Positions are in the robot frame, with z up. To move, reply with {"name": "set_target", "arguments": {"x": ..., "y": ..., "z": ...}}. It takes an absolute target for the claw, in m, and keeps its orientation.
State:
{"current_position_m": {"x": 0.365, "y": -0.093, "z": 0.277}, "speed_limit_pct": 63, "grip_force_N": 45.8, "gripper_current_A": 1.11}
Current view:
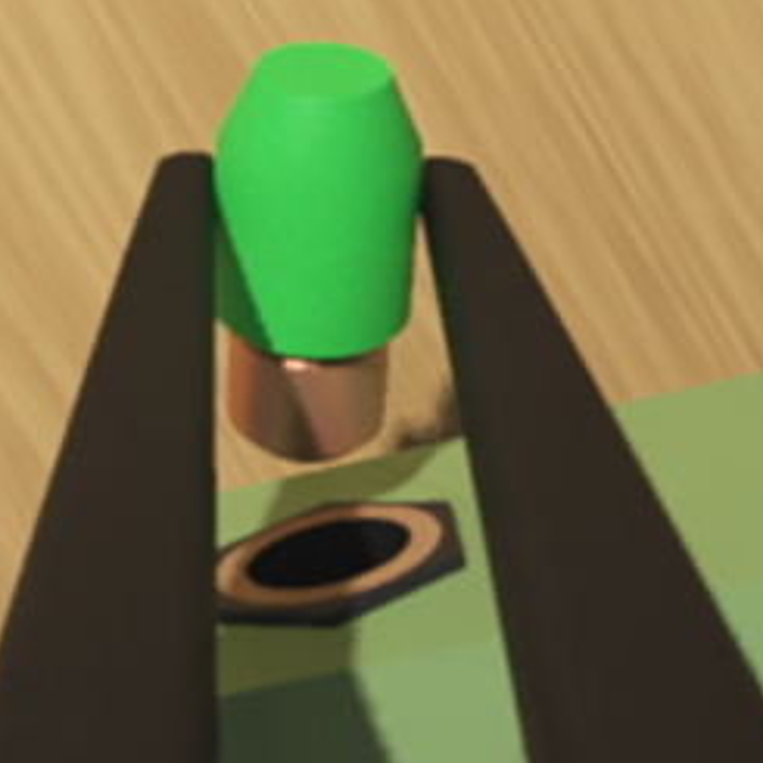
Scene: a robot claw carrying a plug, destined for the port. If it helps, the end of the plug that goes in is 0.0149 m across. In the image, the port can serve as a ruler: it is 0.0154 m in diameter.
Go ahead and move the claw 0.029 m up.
{"name": "set_target", "arguments": {"x": 0.365, "y": -0.093, "z": 0.306}}
